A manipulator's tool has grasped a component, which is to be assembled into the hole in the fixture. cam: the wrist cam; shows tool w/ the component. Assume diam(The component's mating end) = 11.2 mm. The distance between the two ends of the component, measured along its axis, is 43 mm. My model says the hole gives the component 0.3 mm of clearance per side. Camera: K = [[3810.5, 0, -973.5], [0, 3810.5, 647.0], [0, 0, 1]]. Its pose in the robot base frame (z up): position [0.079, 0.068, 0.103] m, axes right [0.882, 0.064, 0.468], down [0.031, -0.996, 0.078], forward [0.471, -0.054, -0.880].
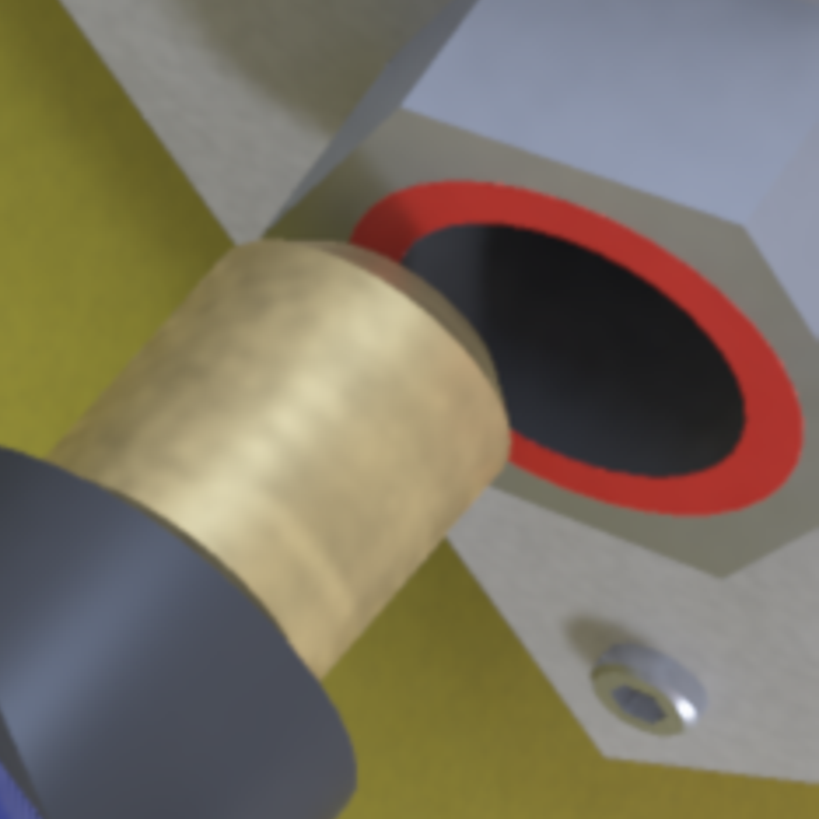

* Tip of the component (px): (390, 328)
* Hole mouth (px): (566, 351)
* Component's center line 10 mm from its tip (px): (201, 544)
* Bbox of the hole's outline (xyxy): [397, 221, 746, 477]
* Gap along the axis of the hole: 1 mm
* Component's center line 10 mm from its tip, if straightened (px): (227, 552)
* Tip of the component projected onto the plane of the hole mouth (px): (414, 295)
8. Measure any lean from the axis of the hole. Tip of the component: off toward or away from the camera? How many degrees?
Toward, 4°
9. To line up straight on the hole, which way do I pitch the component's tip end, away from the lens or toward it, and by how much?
Away from the lens, 4°
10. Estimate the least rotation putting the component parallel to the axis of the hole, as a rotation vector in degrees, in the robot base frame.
[-5, 4, 1]
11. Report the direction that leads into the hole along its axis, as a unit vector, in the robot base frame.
[0.64, 0.77, 0.00]
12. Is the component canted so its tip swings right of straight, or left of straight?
Right
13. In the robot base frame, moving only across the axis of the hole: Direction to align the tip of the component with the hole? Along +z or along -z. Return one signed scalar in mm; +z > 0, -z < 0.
5
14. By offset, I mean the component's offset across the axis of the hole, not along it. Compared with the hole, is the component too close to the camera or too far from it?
Too far
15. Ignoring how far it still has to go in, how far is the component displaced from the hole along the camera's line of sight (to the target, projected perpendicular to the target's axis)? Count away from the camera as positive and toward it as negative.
+2 mm
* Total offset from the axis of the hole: 5 mm
